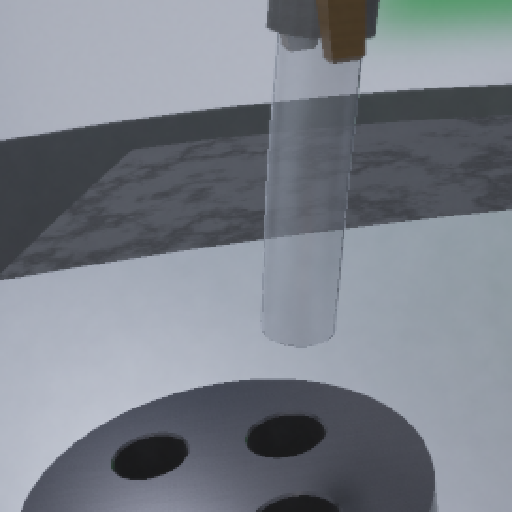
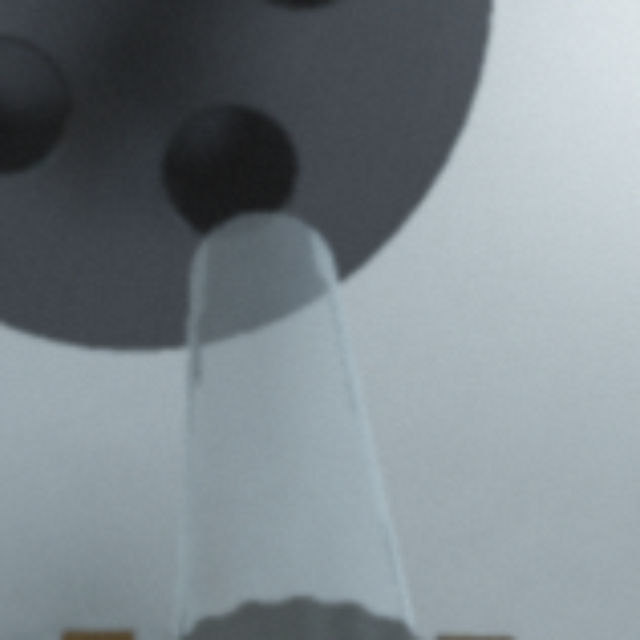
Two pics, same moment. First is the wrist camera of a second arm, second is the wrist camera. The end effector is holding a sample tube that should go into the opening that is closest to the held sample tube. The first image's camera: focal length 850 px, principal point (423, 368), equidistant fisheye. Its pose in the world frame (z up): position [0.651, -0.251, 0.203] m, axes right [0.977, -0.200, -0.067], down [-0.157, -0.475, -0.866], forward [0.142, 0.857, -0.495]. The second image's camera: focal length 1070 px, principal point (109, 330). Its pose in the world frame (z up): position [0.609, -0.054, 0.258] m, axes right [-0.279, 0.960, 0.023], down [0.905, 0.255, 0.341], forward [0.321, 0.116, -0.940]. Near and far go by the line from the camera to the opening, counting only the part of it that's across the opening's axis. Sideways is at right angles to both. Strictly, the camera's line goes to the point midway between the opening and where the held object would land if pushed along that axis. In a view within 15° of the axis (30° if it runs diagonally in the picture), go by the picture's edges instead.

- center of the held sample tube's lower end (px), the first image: (297, 329)
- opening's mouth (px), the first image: (285, 433)
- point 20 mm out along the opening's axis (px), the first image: (276, 381)
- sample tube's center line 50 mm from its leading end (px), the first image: (308, 178)
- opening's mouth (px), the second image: (229, 174)
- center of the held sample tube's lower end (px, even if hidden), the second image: (261, 275)
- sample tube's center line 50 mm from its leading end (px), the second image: (276, 445)
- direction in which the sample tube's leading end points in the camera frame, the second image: [0.09, -0.49, 0.87]
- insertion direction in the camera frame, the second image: [-0.02, -0.34, 0.94]
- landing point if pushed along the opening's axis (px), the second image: (234, 224)
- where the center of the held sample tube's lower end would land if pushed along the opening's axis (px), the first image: (312, 422)
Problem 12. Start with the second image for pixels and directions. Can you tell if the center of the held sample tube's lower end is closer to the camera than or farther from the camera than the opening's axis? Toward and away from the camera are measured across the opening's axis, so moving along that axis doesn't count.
farther
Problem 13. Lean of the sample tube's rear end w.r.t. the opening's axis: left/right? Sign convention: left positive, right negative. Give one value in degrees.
10.2
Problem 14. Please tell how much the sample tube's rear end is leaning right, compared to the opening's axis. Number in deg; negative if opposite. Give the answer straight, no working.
-10.2
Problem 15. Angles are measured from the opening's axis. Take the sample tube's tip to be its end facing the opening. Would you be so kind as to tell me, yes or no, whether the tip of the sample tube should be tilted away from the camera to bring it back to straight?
Yes
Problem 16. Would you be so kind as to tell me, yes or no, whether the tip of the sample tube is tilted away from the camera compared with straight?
No
